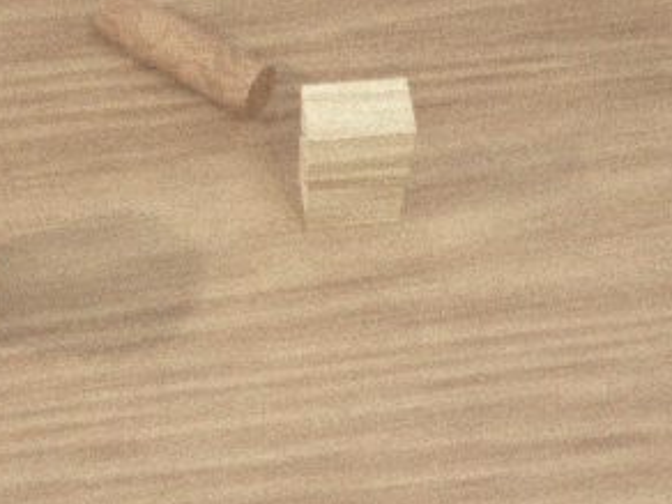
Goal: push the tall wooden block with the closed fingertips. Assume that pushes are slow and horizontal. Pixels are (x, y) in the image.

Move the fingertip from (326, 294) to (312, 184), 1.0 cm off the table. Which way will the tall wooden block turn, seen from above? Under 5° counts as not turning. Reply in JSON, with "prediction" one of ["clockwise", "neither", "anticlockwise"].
{"prediction": "clockwise"}
